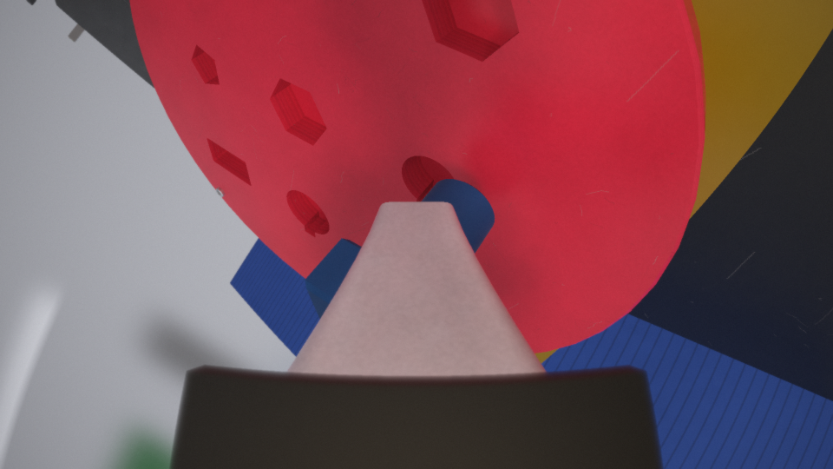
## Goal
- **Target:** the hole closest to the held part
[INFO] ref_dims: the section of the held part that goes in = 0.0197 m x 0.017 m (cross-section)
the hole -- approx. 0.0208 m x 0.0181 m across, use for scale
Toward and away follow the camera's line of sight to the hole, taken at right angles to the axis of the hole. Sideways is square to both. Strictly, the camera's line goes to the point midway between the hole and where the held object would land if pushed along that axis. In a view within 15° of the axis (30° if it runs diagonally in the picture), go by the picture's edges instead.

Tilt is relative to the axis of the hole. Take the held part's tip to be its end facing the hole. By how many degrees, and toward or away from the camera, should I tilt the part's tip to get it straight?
3.0 degrees, away from the camera.
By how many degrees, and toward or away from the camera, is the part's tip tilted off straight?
3.0 degrees, toward the camera.
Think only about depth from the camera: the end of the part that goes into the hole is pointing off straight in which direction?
Toward the camera
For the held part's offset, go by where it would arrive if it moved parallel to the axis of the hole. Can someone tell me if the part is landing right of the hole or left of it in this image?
It's landing right of it.
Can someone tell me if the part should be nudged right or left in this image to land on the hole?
It should be nudged left.
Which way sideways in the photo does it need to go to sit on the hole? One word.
left
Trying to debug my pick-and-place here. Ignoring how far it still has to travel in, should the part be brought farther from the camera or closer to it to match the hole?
Farther
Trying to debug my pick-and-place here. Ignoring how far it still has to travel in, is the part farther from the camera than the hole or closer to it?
Closer
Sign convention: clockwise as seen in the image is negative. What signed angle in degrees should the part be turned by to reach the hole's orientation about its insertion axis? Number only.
-6.6
